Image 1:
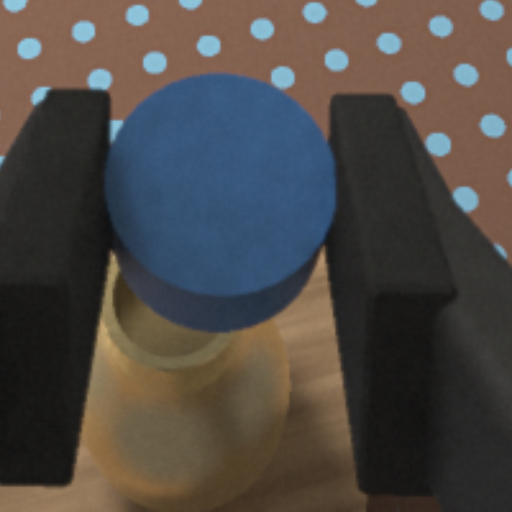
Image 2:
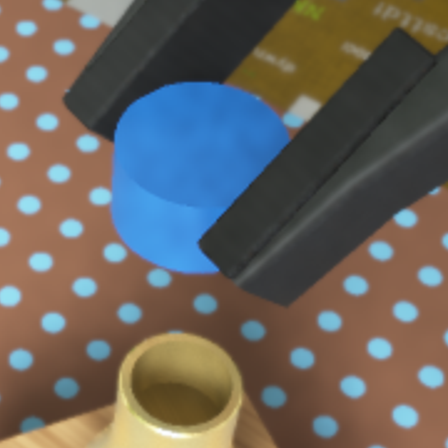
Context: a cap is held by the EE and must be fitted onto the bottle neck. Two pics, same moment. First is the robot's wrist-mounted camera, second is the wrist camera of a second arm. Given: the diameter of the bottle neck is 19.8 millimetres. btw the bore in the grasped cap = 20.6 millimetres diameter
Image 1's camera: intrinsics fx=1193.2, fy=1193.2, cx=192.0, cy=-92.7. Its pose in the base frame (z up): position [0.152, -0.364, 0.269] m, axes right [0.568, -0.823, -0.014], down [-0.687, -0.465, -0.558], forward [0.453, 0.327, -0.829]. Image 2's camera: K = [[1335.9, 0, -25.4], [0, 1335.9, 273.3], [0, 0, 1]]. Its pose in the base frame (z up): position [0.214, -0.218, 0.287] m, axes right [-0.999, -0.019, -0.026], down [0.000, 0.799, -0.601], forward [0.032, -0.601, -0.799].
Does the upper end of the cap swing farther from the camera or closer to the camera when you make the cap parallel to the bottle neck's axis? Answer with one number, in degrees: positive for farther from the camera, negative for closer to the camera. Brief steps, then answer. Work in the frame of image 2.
If it were straight, the cap would be seen about 40° from end-on
It's seen about 41° from end-on
Its upper end leans 41 - 40 = 1° farther from the camera, so its bottom points closer to the camera
=> -1

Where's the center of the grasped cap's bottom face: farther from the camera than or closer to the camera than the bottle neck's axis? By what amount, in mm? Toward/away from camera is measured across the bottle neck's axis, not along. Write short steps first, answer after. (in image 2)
Image 2: bottom at (193,209), bottle neck at (181,382)
Image 1: bottom at (216,224), bottle neck at (172,295)
Let g be the gap along the axis, d the offset away from image 2's camera, and s the offset to the right in image 2
s ≈ -2.6 mm
In image 2 it looks 24.3 mm out along the axis: 0.54 g + 0.84 d + 0.01 s = 24.3
In image 1 it looks 6.8 mm out along the axis: 0.28 g - 0.77 d - 0.58 s = 6.8
Solving: g = 35.6 mm, d = 6.1 mm
=> farther, 6.1 mm

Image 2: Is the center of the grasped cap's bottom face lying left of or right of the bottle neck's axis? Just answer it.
left

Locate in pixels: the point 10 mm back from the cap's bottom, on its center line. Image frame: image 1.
(219,191)

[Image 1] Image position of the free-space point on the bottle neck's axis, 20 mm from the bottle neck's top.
(167,247)

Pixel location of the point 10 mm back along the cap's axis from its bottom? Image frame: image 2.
(199,161)

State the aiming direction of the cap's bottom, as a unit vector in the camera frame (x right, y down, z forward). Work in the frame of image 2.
[0.04, 0.62, 0.78]

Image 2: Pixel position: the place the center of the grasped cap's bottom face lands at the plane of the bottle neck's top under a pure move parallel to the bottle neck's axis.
(170,349)

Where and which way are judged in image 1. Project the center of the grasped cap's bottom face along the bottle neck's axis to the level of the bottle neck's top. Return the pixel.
(215,313)
